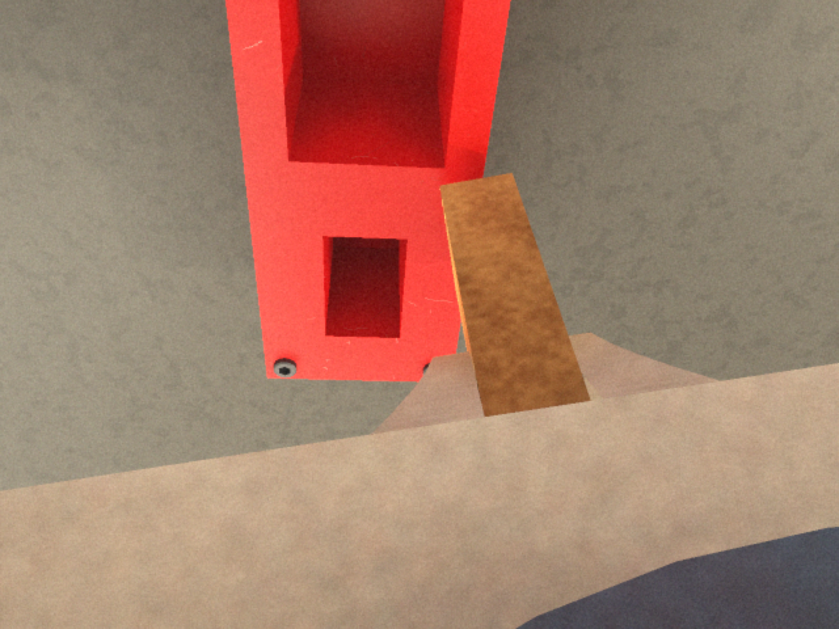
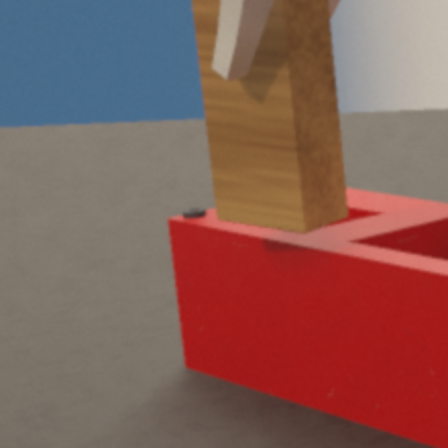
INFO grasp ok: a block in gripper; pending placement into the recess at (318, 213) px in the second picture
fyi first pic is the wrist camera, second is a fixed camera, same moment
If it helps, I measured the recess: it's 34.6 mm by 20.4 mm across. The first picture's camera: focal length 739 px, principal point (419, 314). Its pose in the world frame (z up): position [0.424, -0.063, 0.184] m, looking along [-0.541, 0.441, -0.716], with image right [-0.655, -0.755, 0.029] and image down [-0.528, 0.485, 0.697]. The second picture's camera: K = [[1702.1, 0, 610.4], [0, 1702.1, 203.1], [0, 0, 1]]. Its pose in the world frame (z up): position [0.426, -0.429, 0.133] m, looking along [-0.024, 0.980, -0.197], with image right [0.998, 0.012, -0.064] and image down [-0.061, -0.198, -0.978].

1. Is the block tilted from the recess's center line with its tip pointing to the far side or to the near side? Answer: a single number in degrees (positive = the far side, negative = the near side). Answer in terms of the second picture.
5
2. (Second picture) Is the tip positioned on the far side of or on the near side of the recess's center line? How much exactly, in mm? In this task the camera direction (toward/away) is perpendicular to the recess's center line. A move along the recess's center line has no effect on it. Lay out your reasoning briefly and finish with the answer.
The second picture: tip at (282, 219), recess at (318, 213)
The first picture: tip at (482, 234), recess at (364, 290)
Let g be the gap along the axis, d the offset away from the second picture's camera, and s the offset to the right in the second picture
s ≈ -9.3 mm
In the second picture it looks -0.5 mm out along the axis: 0.98 g + 0.19 d = -0.5
In the first picture it looks 26.7 mm across the axis (right is positive): -0.54 d - 0.84 s = 26.7
Solving: g = 6.3 mm, d = -35.0 mm
Answer: 35.0 mm to the near side
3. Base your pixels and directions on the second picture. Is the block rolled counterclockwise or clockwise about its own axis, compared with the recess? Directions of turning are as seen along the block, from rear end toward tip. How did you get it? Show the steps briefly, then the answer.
Across its tip, its midline runs from (239, 212) to (327, 226)
Matched to the recess, that would run from (249, 209) to (317, 229)
So it's rolled about 13° counterclockwise
Answer: counterclockwise
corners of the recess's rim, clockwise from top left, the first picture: (322, 236), (407, 239), (400, 338), (325, 336)
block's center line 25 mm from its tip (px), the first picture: (499, 303)
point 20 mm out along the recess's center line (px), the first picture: (361, 347)
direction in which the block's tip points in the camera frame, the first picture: [-0.08, -0.65, 0.76]
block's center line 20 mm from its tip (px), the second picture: (274, 142)
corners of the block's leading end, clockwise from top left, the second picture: (217, 220), (261, 204), (348, 217), (305, 234)
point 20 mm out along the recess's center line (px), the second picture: (310, 142)
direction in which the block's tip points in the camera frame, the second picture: [0.05, 0.96, 0.28]
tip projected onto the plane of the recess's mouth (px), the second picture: (285, 243)
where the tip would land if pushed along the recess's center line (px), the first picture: (479, 218)
